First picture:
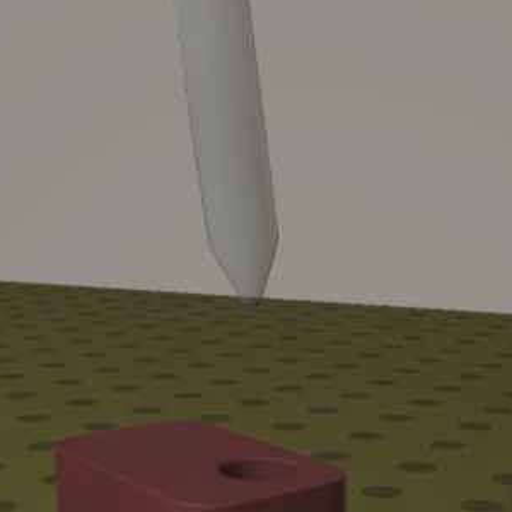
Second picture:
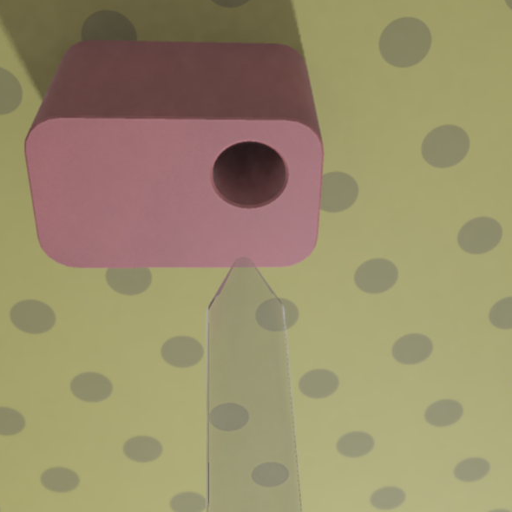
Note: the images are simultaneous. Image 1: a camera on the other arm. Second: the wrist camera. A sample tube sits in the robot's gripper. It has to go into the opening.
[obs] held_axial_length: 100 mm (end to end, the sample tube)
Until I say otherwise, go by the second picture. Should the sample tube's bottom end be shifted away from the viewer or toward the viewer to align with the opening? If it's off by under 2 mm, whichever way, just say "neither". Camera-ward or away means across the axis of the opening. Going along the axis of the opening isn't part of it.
neither

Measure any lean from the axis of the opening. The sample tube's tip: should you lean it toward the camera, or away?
away

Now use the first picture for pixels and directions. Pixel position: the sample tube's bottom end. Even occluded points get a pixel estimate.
(252,303)

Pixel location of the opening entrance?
(259,468)

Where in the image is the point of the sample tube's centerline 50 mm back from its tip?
(220,75)

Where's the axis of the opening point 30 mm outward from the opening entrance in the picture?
(258,343)

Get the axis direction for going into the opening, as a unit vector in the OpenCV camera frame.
[0.00, 0.96, 0.29]

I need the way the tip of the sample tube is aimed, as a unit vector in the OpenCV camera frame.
[0.12, 0.91, 0.40]

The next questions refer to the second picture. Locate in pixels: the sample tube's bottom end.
(243,263)

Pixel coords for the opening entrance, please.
(249,175)

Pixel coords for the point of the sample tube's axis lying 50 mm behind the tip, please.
(252,468)

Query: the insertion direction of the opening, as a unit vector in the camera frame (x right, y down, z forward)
[-0.07, -0.54, 0.84]

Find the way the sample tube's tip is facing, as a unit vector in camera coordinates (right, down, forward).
[-0.08, -0.67, 0.73]

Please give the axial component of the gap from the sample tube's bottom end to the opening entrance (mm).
39.0 mm

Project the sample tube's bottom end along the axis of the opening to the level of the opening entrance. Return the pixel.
(241,175)

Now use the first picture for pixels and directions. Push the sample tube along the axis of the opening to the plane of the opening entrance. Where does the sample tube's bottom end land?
(254,466)

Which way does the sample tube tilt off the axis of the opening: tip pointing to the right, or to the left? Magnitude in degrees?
Right, 7°

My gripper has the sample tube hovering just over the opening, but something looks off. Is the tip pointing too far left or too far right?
Too far right.
